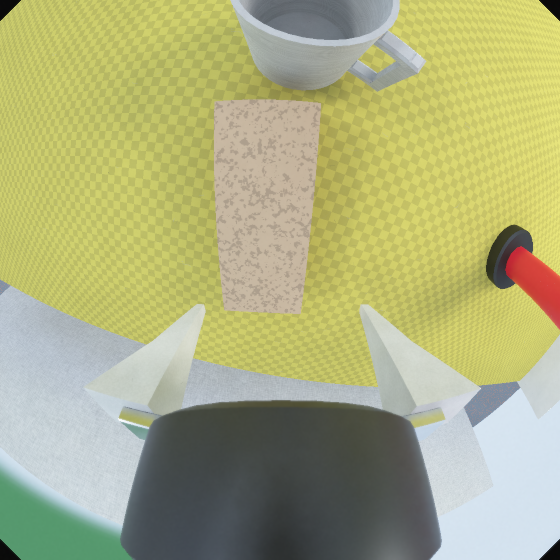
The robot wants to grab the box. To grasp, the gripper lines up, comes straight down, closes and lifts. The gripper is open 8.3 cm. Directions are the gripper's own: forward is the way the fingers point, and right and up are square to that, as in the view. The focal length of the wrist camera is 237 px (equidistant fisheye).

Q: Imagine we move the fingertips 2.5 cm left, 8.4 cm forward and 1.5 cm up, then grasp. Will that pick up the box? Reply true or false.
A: false

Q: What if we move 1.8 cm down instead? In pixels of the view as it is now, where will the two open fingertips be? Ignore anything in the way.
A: [210, 331] and [353, 331]

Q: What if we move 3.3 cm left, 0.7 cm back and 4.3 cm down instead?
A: [169, 362] and [295, 369]

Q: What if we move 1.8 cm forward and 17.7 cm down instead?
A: [244, 419] and [319, 420]

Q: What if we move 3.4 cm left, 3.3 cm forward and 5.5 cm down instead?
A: [188, 333] and [291, 336]
